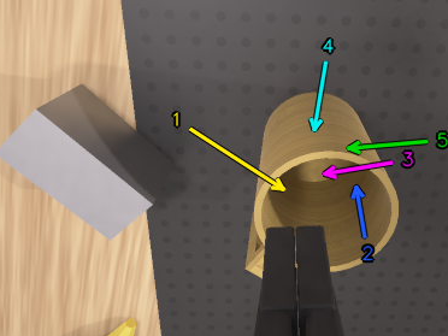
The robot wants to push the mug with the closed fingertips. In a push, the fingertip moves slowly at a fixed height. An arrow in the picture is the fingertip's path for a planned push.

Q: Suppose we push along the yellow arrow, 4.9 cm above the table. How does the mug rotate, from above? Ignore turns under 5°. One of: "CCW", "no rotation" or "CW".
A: CCW
